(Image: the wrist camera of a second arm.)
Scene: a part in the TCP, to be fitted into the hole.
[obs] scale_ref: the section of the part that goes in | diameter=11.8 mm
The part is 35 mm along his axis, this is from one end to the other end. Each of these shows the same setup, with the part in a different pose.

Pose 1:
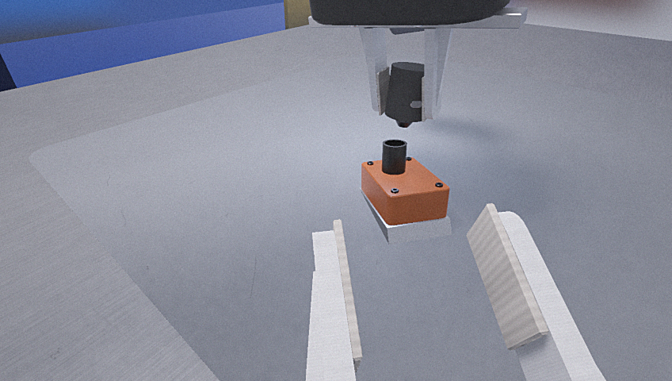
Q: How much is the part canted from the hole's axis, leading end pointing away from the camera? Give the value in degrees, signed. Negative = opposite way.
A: +3
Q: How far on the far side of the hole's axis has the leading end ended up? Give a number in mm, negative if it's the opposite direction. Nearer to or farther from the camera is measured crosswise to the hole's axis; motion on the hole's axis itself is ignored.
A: +2.6
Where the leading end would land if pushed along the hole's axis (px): (402, 141)

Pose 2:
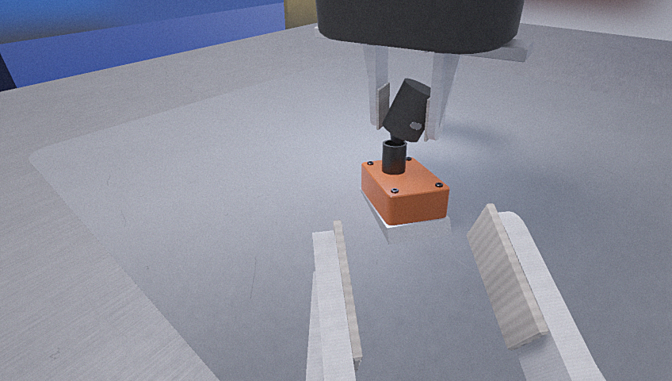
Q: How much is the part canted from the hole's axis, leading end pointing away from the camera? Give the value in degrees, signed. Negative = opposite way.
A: +3
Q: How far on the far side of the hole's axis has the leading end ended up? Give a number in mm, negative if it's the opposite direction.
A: 0.0
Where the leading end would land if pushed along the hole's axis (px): (395, 143)

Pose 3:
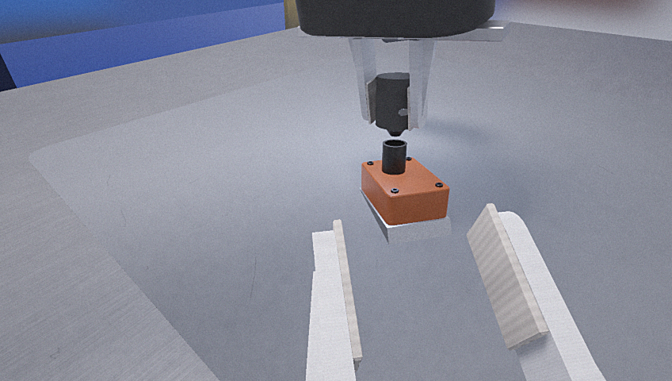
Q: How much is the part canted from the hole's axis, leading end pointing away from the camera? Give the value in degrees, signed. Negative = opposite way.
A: 0
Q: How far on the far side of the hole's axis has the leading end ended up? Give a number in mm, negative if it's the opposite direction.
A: 0.0
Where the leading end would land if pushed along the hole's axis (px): (394, 143)

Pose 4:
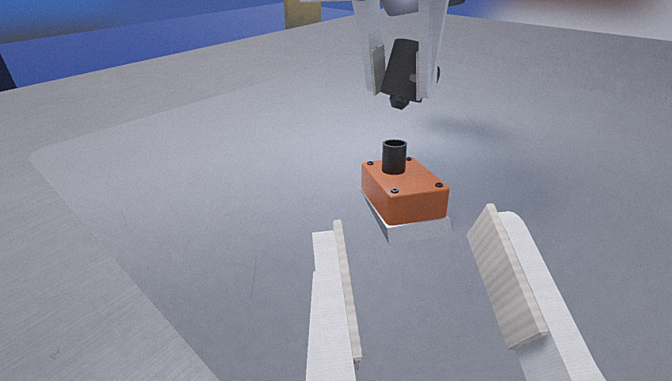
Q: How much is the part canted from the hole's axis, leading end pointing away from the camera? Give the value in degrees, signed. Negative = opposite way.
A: -16
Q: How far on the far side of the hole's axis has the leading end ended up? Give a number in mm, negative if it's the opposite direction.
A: -6.5
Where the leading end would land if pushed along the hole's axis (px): (394, 146)

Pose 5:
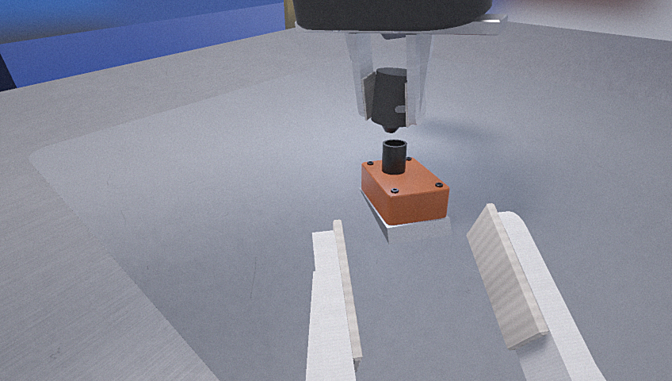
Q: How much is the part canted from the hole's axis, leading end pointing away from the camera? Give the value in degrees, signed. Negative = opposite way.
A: +1
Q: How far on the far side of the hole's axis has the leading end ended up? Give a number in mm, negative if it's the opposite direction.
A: -1.2
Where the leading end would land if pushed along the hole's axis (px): (389, 143)

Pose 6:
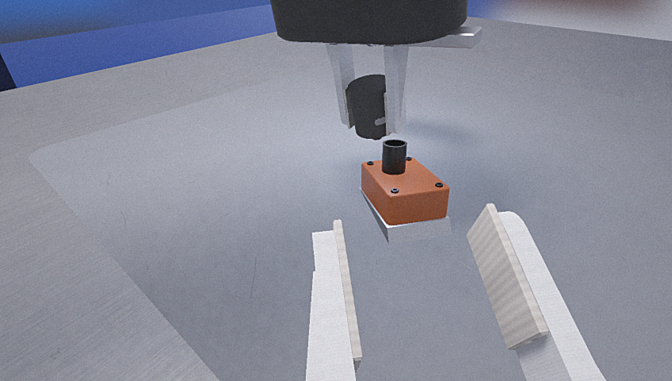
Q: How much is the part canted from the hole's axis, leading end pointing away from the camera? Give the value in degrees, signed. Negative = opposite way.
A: +14
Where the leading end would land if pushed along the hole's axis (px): (376, 143)
